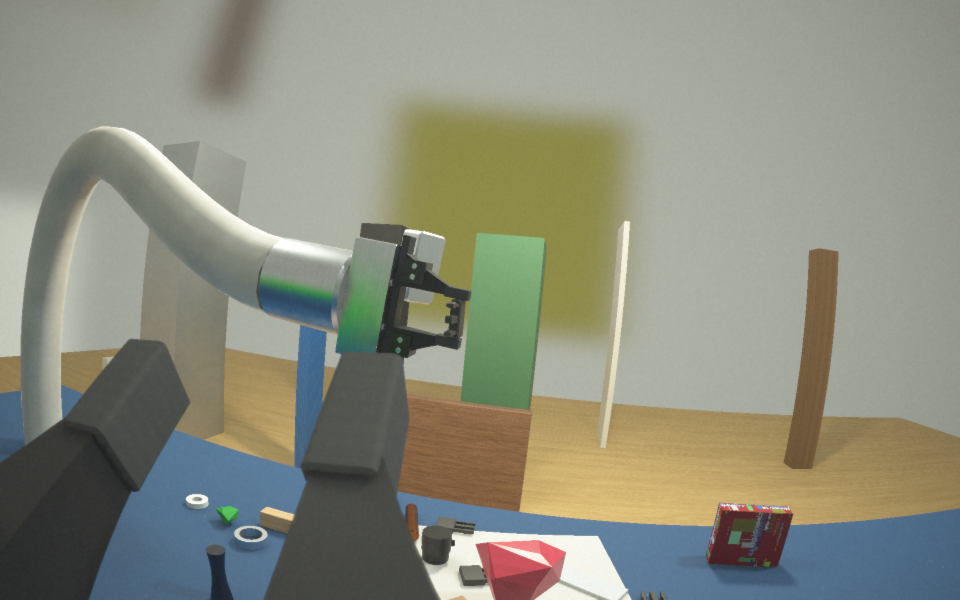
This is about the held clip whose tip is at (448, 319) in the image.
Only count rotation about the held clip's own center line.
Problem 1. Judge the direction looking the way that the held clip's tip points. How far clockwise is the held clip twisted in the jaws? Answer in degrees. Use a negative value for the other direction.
7
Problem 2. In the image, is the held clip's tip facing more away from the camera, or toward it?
toward
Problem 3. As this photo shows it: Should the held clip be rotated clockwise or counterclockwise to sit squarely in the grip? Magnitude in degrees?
clockwise, 7°
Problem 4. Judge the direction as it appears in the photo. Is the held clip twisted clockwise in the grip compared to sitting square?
no
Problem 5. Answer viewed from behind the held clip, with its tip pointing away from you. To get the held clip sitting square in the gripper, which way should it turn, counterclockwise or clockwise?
counterclockwise
